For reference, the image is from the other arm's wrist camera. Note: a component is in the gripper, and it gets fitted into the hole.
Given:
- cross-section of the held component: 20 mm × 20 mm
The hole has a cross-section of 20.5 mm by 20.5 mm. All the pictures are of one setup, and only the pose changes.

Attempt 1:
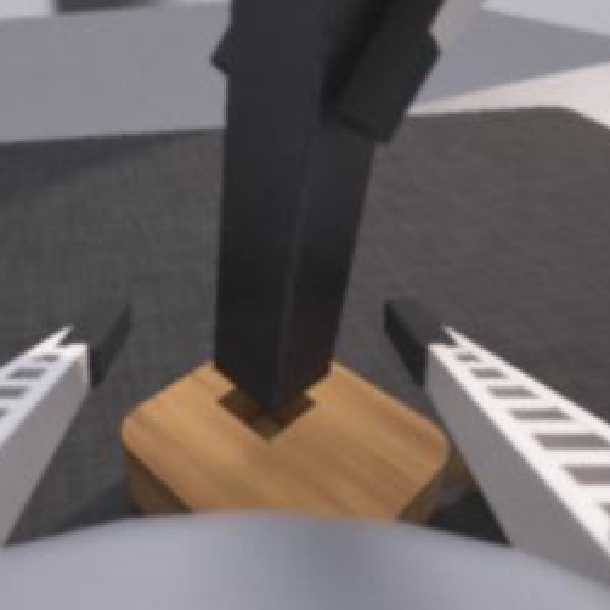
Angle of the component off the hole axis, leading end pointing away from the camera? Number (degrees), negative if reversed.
+2
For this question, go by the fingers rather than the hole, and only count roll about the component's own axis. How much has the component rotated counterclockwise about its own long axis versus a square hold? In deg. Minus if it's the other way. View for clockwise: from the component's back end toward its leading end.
0
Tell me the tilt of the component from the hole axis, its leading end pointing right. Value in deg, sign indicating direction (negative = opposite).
-3
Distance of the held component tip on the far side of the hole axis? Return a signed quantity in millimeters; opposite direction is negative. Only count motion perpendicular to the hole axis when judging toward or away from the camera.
-17.6
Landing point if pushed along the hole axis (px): [266, 452]

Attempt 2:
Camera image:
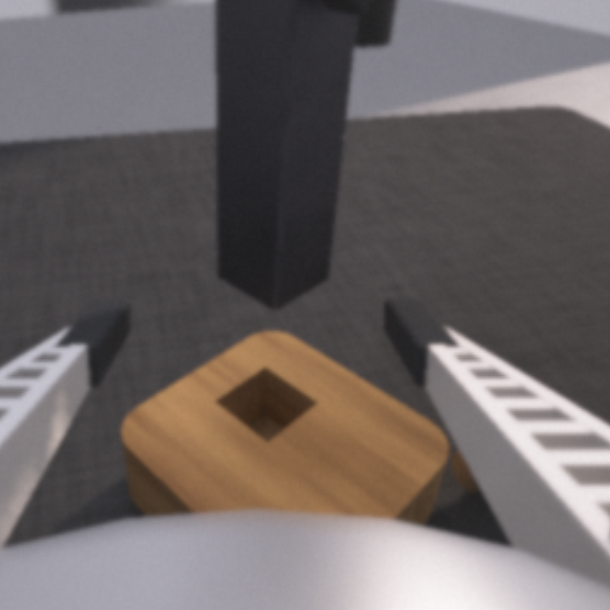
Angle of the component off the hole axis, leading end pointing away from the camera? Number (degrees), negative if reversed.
0
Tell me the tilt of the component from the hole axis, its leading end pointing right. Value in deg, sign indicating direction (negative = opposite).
0
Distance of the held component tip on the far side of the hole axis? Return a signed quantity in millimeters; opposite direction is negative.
0.0
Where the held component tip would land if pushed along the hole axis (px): [266, 402]

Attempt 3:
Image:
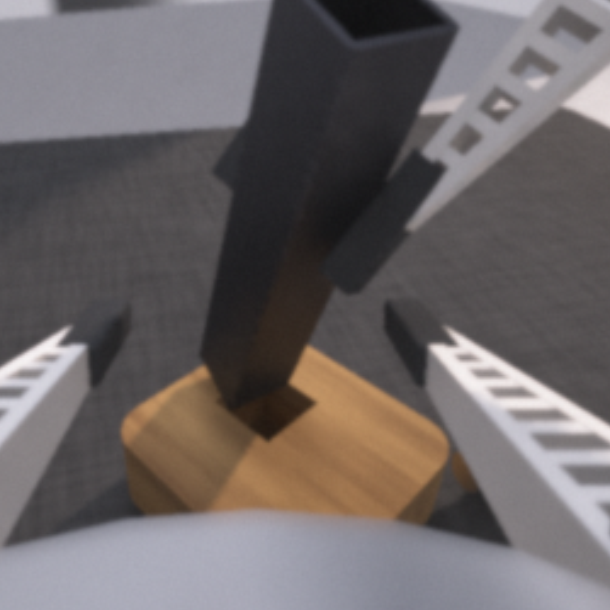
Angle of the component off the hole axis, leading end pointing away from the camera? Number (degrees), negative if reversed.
+20
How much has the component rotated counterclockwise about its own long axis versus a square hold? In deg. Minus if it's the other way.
-14
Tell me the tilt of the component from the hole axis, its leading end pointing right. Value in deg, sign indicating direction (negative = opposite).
-9
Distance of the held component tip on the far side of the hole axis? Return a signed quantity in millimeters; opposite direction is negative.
+8.2
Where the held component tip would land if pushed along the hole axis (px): [243, 380]

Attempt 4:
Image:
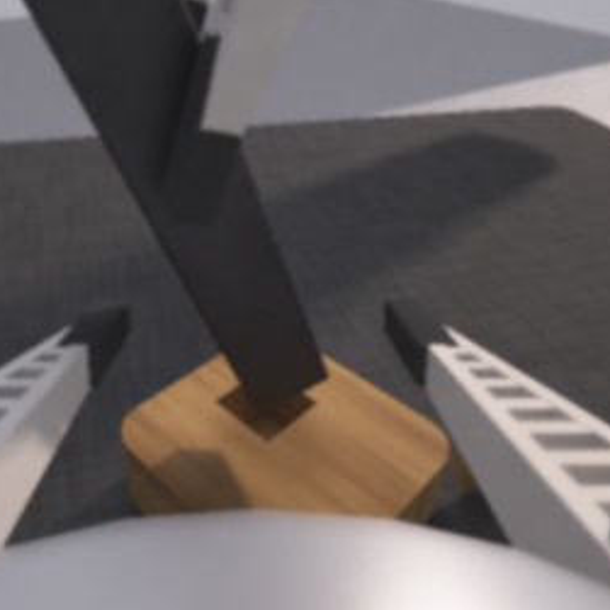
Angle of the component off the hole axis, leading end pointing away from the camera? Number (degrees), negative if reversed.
+13
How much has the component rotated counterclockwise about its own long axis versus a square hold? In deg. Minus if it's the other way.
0
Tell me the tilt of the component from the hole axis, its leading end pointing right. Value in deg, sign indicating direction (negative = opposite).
+18
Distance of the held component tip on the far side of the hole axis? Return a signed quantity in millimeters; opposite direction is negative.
-7.6
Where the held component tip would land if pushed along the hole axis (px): [275, 423]

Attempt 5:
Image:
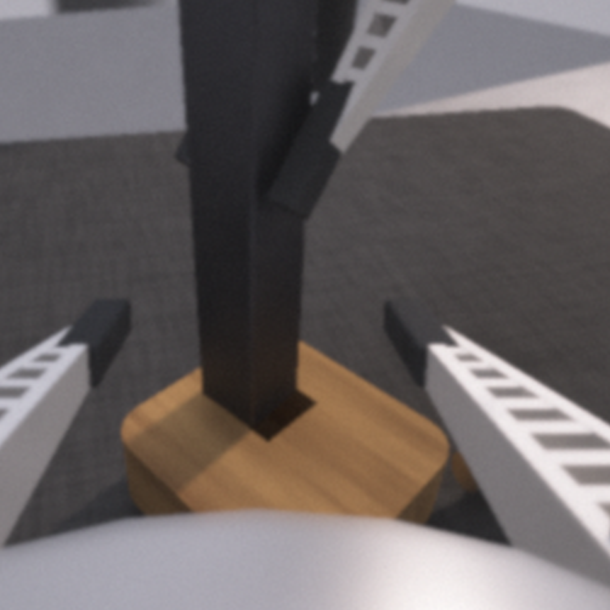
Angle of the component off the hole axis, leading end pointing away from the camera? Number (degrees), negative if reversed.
0
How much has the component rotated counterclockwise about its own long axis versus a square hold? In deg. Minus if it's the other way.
0
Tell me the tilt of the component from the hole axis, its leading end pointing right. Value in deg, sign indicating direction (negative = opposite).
+2
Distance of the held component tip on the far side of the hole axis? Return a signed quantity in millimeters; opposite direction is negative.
+3.8
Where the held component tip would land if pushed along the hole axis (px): [249, 391]

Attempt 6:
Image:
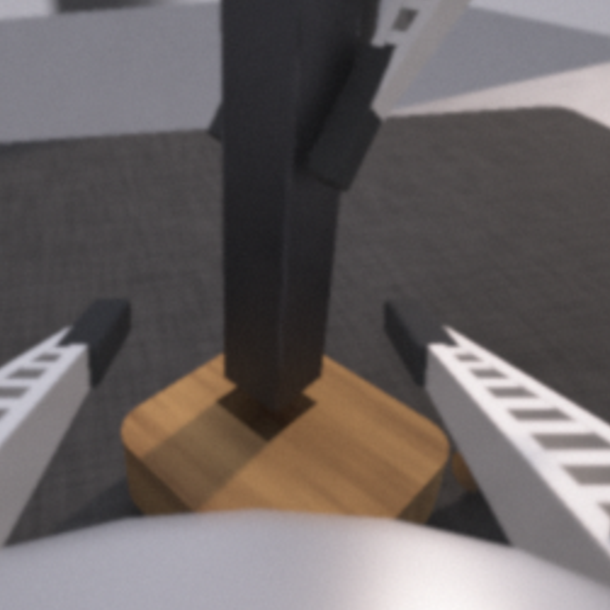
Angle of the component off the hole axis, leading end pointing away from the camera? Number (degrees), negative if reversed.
0
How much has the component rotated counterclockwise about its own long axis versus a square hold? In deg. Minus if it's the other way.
0
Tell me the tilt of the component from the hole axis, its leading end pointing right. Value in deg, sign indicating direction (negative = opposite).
0
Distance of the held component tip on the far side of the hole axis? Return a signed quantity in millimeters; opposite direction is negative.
+2.5
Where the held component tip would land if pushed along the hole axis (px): [271, 396]

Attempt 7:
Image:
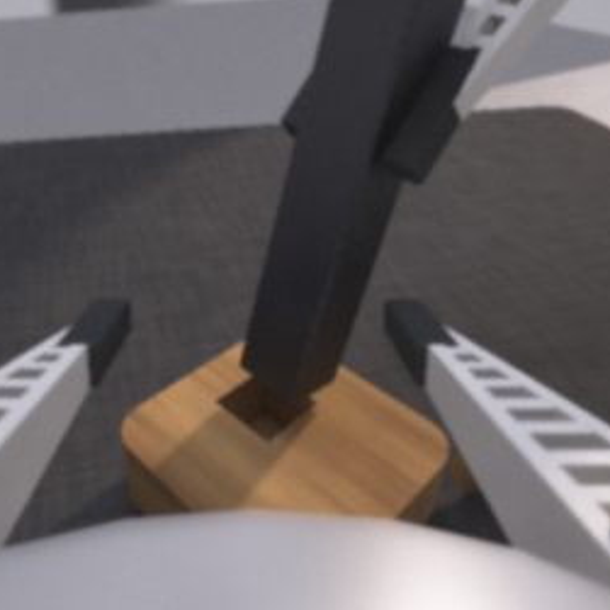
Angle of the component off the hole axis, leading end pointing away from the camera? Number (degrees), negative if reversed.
-5
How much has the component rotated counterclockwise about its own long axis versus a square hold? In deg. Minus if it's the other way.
+2
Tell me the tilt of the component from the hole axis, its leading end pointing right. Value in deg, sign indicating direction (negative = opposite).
-10
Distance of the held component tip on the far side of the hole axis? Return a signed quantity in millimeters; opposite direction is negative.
+2.8
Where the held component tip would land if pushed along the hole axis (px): [285, 396]
